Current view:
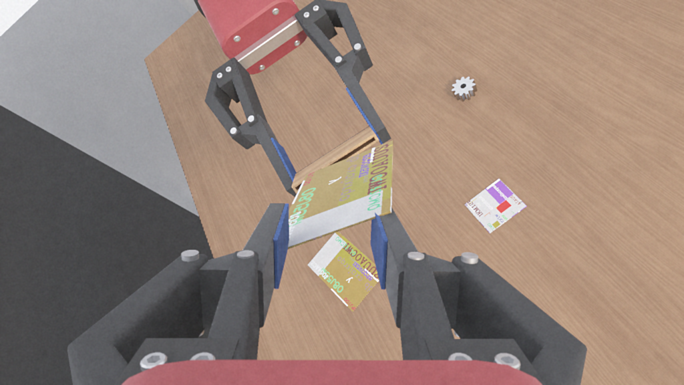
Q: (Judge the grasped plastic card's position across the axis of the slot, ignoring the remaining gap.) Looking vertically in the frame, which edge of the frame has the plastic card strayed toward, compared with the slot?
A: The top edge
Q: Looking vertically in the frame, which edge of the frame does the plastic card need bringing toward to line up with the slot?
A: The bottom edge
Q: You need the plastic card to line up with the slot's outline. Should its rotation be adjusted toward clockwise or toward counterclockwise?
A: It should be adjusted toward counterclockwise.
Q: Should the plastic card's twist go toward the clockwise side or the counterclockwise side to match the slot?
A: counterclockwise
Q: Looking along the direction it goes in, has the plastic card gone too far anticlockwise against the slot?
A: No
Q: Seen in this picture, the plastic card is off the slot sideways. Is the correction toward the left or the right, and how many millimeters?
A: Toward the left, 7.7 mm
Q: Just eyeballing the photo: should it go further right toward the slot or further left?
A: It should go further left.
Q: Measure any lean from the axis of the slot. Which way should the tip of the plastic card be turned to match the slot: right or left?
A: Left
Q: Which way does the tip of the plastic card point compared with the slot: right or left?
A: Right
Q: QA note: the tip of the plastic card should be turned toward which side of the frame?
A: Left
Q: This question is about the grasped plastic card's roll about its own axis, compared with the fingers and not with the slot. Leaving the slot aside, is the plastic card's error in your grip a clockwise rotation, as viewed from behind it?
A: No
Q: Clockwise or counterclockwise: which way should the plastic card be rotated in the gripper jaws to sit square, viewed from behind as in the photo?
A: Clockwise
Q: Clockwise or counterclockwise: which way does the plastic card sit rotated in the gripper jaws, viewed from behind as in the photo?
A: Counterclockwise
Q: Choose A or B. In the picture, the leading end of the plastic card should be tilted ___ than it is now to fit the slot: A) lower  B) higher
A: A
